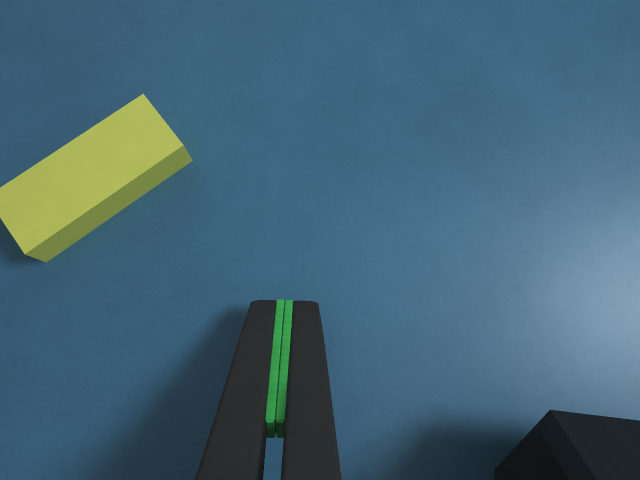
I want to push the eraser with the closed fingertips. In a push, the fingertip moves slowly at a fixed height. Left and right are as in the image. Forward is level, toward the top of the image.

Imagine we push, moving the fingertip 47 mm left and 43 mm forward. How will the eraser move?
It slides, and turns counterclockwise by about 25° (seen from above).

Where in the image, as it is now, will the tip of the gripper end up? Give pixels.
(123, 159)

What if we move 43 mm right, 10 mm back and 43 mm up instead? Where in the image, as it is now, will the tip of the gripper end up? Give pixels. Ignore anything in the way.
(510, 335)

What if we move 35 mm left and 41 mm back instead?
(143, 471)

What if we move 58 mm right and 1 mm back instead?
(500, 311)

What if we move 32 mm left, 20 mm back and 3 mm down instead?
(162, 383)
